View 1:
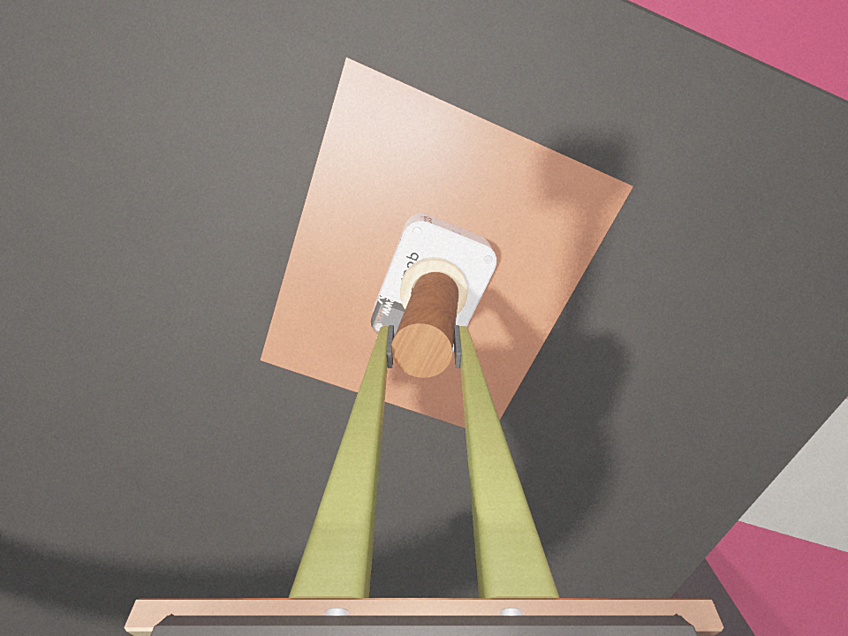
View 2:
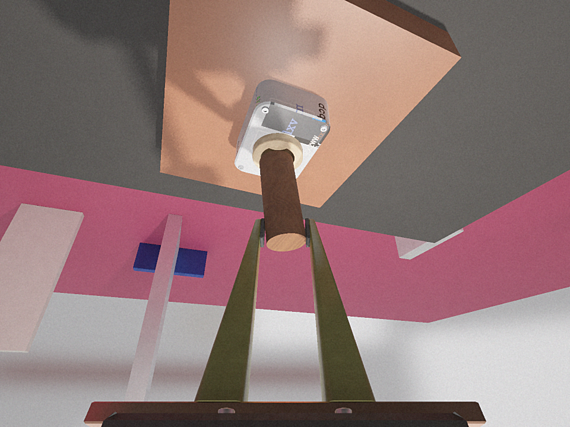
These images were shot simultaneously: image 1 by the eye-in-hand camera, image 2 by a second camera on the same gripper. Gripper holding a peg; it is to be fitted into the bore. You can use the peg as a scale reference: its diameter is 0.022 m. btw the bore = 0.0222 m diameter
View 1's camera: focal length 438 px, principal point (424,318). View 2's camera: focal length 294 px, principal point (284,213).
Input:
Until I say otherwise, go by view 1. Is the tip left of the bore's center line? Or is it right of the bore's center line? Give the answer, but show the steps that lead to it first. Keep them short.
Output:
Tip at (436,293), bore at (433,293)
Gap along the axis ≈ 2.4 mm
Pushed straight in, it lands at (435,292)
Its miss has a component of 2.1 px right
Scale that way ≈ 2.07 px/mm
Offset = 2.1 / 2.07 = 1.0 mm
So: right

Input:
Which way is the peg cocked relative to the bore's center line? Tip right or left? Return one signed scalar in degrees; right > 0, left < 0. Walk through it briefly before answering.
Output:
Tip at (436,293)
50 mm back along its center line: (424,341)
If it were straight, that would be at (439,340)
The difference has a component of 15.3 px left
At about 2.67 px/mm, that's 15.3 / 2.67 = 5.7 mm
Its tail end leans asin(5.7 / 50) = 7° that way, so its tip points right
So: 7
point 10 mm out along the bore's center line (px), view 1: (434,301)
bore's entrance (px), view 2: (277,158)
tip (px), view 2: (276,162)
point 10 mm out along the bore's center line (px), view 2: (277,170)
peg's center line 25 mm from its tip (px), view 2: (280,193)
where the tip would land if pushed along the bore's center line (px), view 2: (276,159)

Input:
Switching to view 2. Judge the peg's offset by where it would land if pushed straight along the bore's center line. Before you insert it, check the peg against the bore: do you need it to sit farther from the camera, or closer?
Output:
Closer

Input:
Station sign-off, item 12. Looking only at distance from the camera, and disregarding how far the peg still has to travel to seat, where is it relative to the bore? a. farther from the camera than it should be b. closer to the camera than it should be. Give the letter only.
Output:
a
